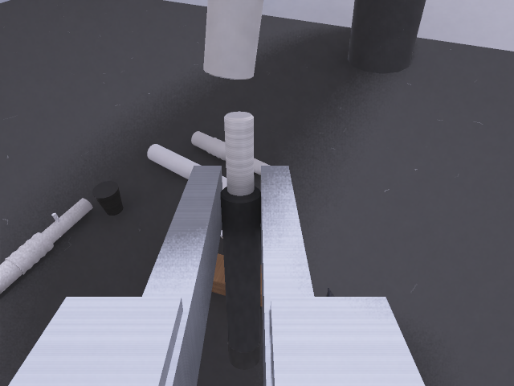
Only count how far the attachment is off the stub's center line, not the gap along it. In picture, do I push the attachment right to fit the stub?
Yes
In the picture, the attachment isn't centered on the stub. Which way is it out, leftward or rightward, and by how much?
Leftward, 2.5 mm
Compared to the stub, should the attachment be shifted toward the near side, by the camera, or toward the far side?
Toward the near side, 3.2 mm.
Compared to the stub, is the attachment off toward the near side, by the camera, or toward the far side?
Toward the far side, 3.2 mm.
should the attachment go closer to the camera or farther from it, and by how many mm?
closer to the camera, 3.2 mm
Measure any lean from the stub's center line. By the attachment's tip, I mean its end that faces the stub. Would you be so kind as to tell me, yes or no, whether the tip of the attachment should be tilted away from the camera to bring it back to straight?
No
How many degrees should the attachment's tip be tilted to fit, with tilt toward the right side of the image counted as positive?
8°
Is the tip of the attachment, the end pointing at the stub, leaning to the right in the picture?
No
